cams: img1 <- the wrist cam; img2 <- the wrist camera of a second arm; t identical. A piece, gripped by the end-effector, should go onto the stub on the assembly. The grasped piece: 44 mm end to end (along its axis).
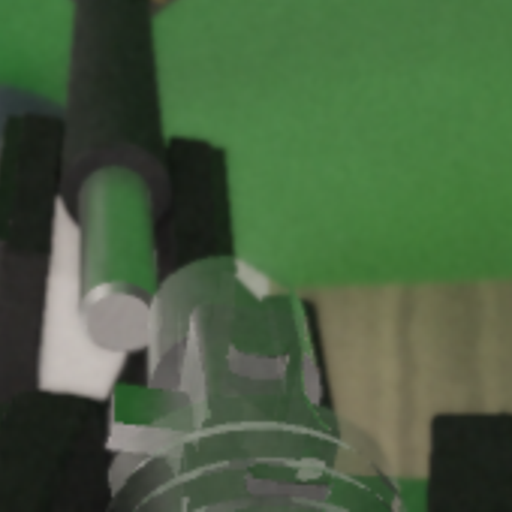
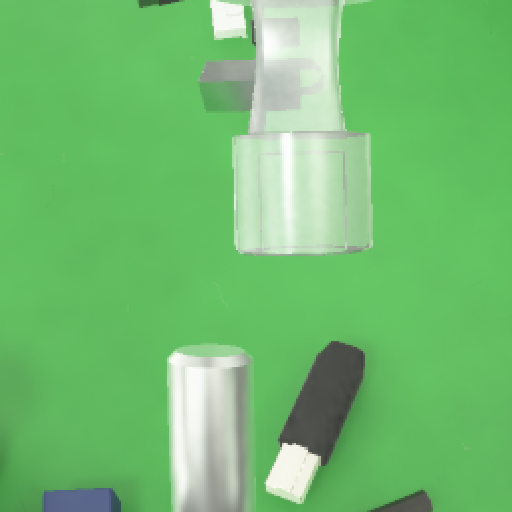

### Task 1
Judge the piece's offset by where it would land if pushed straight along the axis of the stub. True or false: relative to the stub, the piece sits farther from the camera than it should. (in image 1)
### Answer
False
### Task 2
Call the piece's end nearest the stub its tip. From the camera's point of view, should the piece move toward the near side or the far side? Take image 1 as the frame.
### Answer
Toward the far side.
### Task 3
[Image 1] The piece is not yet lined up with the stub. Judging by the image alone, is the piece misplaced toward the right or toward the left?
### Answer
Toward the right
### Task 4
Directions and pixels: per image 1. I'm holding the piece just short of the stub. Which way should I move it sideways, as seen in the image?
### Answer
Left.
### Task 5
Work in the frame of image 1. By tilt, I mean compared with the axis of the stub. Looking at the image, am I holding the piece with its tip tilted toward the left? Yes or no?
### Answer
No
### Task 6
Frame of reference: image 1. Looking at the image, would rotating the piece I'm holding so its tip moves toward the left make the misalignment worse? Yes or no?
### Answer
No
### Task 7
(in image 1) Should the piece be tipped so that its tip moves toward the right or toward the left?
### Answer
Its tip should move toward the left.
